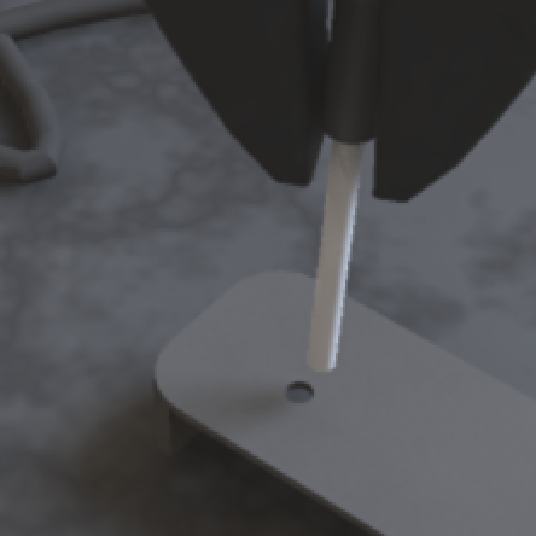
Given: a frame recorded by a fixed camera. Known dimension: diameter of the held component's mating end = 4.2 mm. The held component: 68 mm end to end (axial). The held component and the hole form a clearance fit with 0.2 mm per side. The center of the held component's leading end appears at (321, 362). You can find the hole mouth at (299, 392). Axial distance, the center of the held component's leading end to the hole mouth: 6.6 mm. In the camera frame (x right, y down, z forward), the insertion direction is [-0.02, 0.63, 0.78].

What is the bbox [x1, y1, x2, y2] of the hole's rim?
[284, 381, 314, 403]
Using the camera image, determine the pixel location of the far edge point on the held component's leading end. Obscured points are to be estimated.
(321, 352)
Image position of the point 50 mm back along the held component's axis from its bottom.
(353, 96)
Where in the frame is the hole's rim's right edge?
(314, 393)
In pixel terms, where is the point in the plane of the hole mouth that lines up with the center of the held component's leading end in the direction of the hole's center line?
(319, 390)
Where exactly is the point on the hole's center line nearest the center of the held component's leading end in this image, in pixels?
(300, 363)
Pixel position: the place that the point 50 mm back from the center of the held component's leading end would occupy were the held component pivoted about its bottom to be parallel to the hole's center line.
(331, 103)
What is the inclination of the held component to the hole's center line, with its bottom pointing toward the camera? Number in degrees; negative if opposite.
+2
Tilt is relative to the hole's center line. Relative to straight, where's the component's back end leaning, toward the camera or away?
It's leaning away from the camera.
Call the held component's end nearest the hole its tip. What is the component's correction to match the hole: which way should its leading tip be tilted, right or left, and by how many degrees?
Right, 3 degrees
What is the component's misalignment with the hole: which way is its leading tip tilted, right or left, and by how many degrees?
Left, 3 degrees
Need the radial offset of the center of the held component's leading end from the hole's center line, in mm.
3.2 mm
